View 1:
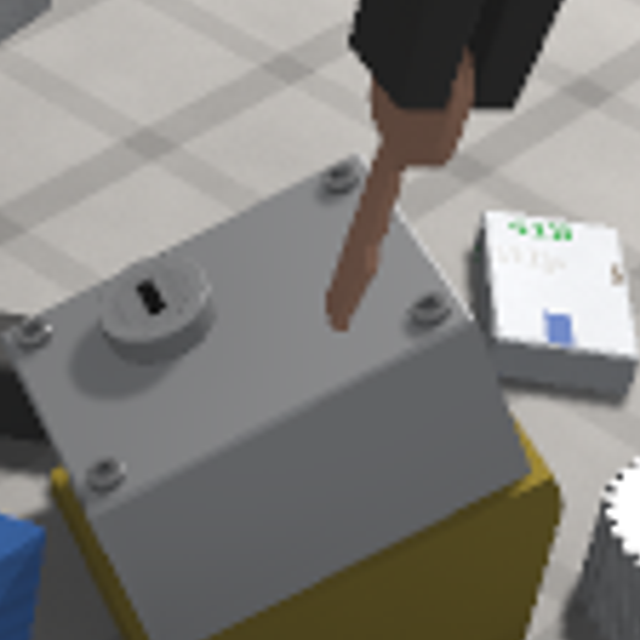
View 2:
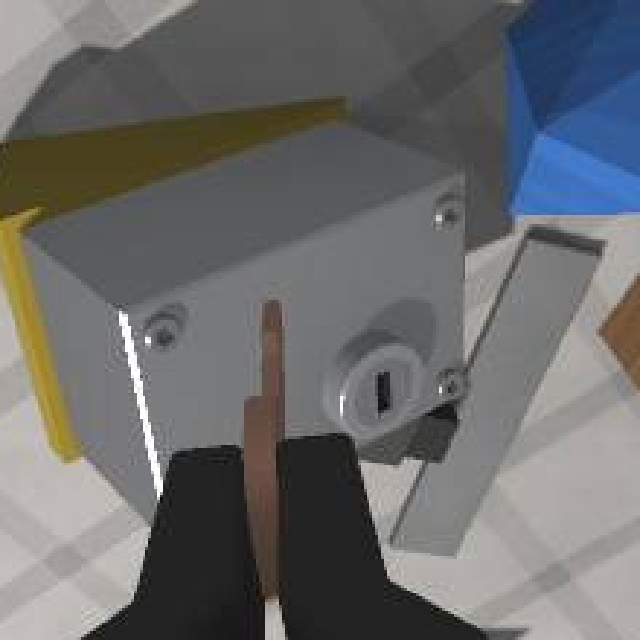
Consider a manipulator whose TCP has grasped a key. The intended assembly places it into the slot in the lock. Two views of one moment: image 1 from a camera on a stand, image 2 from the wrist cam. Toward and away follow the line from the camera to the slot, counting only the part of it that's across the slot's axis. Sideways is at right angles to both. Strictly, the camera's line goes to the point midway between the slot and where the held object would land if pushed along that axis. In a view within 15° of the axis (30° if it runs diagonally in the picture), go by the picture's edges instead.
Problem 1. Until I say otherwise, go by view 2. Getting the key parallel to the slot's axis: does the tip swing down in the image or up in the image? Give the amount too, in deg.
25° down
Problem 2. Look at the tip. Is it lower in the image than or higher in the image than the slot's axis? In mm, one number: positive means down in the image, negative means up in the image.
-1.7
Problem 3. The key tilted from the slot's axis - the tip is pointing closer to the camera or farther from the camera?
Farther
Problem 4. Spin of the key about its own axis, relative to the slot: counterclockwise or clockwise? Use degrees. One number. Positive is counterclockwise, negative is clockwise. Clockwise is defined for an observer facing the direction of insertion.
2
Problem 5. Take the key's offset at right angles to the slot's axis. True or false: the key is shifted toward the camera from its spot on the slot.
True
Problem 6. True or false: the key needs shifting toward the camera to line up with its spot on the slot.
False
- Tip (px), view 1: (337, 326)
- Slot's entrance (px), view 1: (150, 297)
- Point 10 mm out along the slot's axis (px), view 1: (132, 256)
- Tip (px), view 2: (272, 306)
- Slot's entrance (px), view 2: (383, 392)
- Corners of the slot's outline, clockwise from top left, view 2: (376, 376), (389, 369), (391, 407), (378, 414)
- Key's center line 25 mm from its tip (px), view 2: (272, 401)
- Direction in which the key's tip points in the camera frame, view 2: [-0.01, -0.58, 0.81]
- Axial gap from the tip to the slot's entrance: 3.5 mm
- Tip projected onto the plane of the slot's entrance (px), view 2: (259, 298)
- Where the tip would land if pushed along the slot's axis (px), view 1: (343, 340)
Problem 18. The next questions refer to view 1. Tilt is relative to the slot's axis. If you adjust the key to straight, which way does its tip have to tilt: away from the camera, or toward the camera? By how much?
Away from the camera, 4 degrees
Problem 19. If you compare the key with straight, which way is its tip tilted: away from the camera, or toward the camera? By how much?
Toward the camera, 4 degrees
